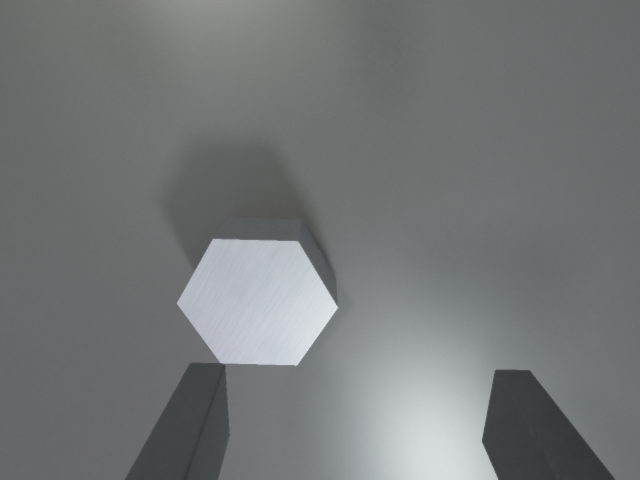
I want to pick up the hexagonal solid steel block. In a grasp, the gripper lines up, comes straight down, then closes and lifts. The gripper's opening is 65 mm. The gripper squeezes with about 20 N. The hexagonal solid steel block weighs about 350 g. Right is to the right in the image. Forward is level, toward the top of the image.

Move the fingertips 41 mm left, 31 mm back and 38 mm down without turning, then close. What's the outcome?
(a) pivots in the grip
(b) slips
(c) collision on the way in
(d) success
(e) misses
e
